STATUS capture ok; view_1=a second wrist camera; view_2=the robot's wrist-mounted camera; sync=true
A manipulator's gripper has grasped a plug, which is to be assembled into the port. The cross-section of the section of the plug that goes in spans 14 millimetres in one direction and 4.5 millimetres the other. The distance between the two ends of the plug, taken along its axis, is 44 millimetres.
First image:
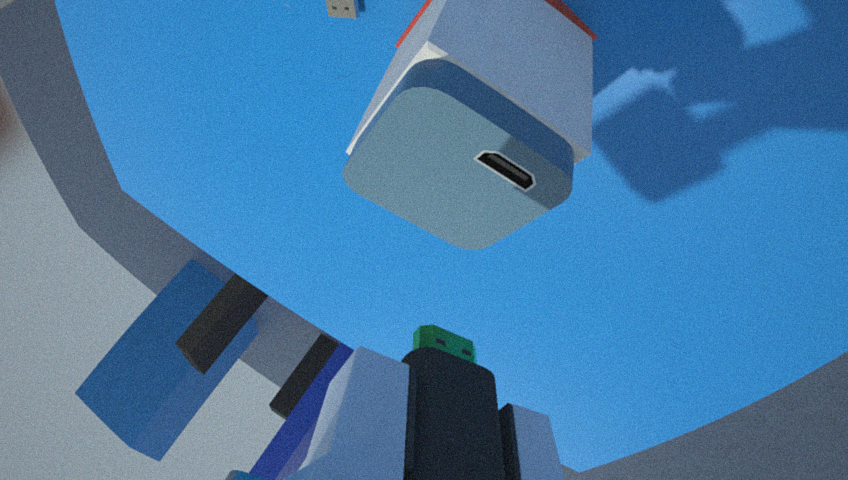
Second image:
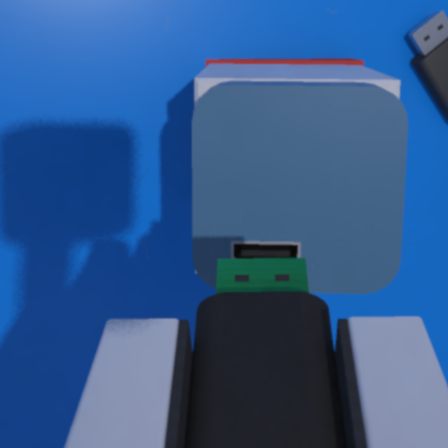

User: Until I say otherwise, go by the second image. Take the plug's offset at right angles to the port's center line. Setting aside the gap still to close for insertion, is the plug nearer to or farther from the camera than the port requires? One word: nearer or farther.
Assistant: nearer

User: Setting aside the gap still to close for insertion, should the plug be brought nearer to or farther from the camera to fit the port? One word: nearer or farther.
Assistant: farther

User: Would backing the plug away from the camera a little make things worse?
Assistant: No

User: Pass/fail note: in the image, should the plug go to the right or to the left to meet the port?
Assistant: To the right

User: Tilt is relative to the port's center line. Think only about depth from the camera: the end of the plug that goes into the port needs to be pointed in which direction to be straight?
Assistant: Away from the camera

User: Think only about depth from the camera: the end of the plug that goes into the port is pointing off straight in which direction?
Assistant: Toward the camera

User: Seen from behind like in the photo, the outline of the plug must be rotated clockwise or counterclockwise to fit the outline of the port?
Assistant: clockwise

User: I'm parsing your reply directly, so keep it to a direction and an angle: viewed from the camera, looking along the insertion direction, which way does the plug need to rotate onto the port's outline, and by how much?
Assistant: clockwise 2°
